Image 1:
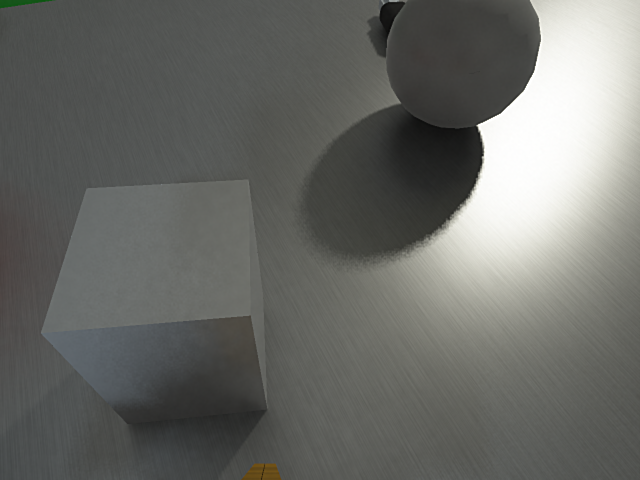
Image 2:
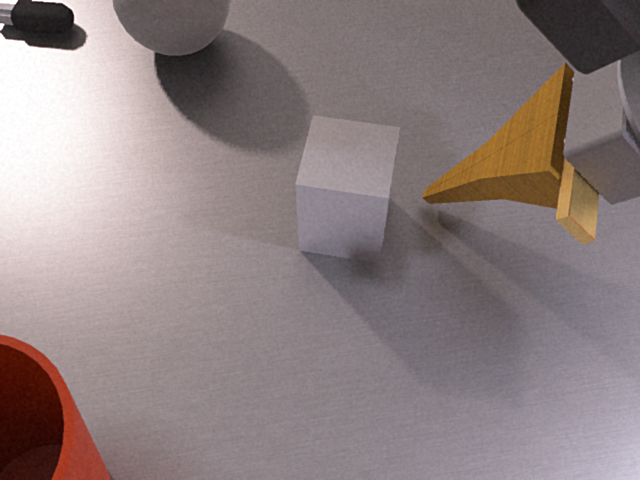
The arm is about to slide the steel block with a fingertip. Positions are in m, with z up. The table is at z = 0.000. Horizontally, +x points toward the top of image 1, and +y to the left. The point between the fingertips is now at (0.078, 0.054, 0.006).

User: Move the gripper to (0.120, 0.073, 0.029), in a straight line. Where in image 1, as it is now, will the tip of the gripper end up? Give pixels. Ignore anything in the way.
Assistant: (203, 283)

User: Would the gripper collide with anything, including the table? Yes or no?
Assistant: Yes

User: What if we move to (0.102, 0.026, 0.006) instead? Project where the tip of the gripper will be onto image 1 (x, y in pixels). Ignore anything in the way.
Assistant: (370, 381)

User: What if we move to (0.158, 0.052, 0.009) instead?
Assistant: (287, 230)

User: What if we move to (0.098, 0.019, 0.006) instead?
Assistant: (394, 398)

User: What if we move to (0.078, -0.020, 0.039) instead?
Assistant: (621, 433)
